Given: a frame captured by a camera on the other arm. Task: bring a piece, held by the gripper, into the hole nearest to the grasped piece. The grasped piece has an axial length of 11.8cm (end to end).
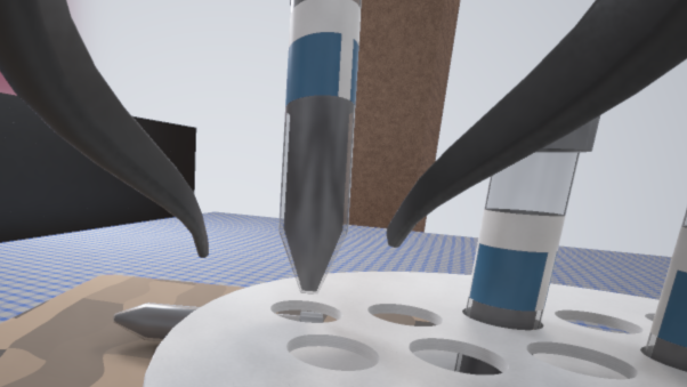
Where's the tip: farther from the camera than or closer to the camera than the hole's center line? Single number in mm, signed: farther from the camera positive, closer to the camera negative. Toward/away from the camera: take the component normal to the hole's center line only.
-3.9

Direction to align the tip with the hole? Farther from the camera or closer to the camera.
farther

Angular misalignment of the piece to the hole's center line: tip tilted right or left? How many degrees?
2° right

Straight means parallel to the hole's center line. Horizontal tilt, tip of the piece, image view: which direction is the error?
Right
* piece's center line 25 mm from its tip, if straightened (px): (316, 214)

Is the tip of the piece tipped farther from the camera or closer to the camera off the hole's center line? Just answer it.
closer

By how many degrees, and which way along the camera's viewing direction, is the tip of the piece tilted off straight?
14° toward the camera
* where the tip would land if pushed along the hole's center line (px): (307, 314)
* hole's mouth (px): (306, 310)
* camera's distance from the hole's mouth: 15.2 cm
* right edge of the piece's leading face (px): (317, 294)
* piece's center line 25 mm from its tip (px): (313, 214)
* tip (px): (309, 293)
